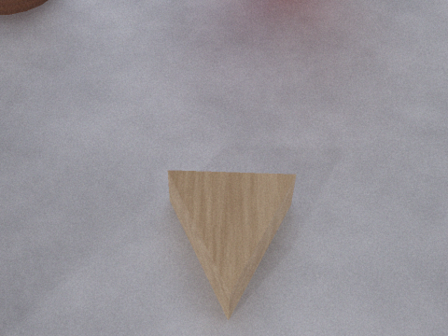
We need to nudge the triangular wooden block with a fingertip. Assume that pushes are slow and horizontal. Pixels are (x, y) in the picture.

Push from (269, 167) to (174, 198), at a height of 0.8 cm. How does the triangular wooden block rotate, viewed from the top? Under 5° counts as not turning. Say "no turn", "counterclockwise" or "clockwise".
counterclockwise
